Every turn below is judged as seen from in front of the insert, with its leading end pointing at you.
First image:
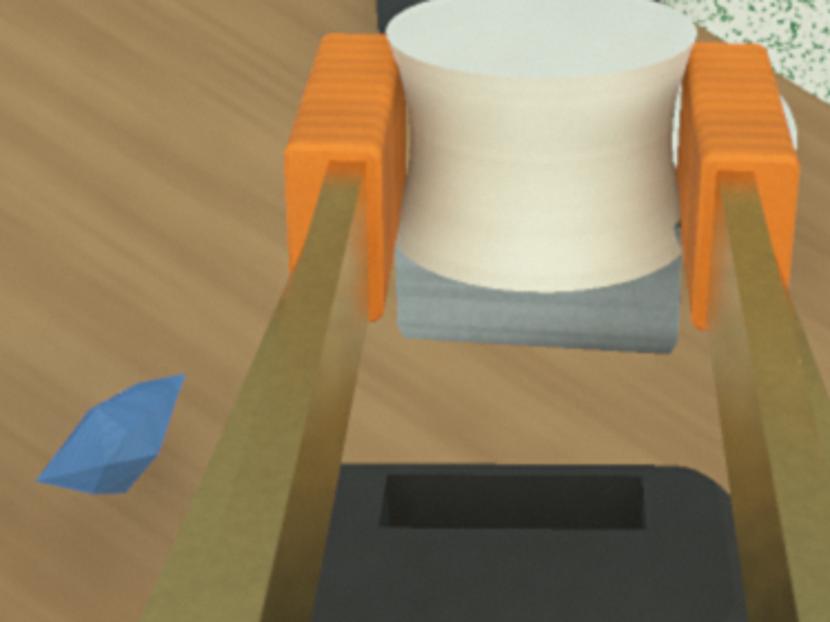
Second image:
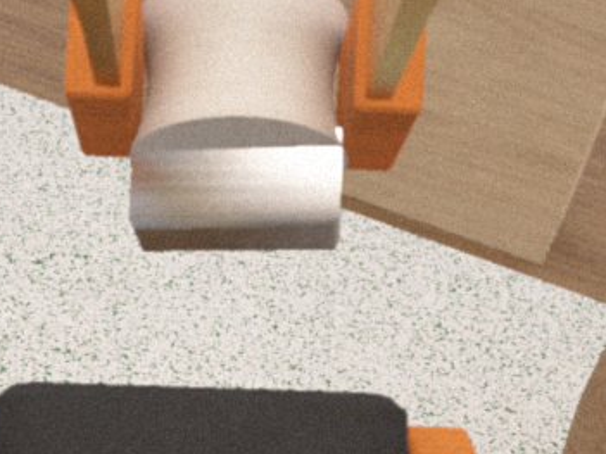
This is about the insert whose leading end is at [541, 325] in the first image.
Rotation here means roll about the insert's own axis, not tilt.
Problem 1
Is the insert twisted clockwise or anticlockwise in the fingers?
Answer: anticlockwise
